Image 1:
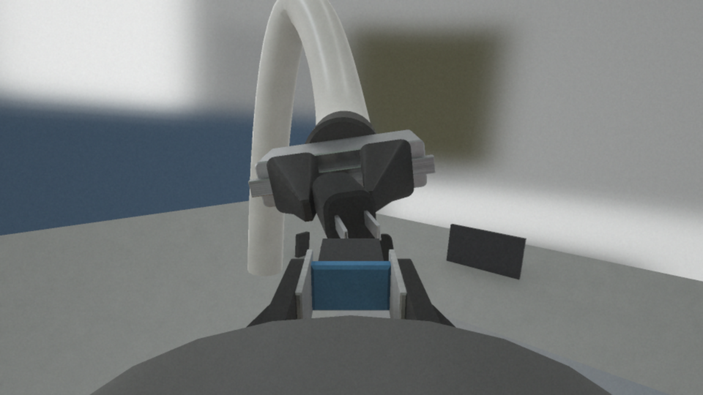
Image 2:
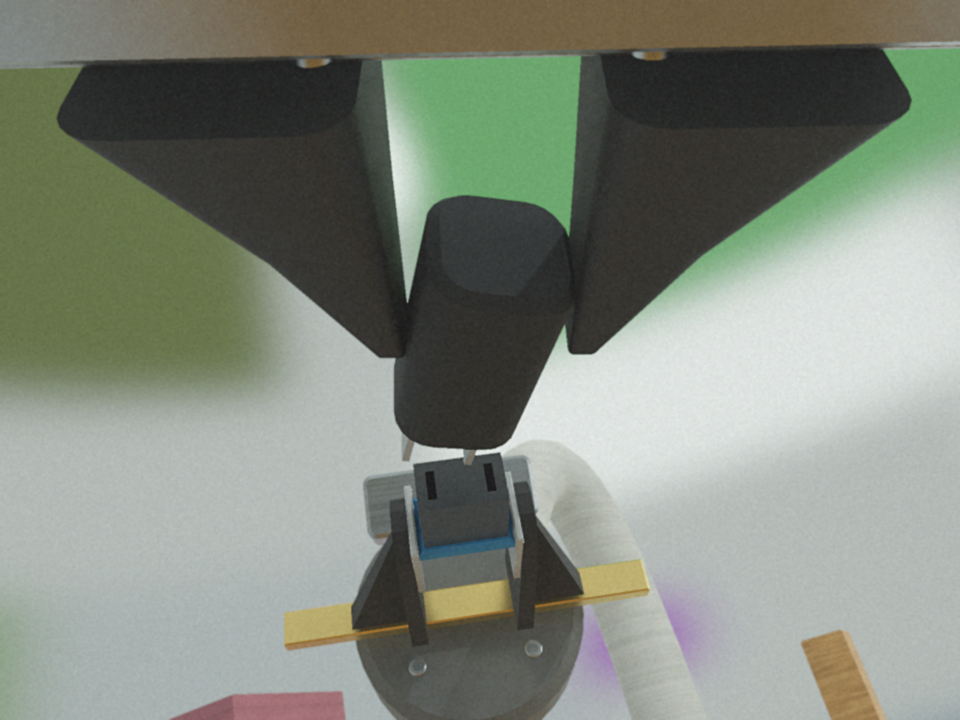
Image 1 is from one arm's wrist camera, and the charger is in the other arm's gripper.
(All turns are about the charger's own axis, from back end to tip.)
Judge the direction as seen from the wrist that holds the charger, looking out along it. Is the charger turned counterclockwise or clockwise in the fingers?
Counterclockwise

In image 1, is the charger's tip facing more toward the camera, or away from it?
Toward

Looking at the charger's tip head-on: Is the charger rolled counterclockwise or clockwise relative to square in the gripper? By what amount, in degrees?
Clockwise, 3°

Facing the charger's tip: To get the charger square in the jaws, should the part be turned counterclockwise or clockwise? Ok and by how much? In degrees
Counterclockwise, 3°
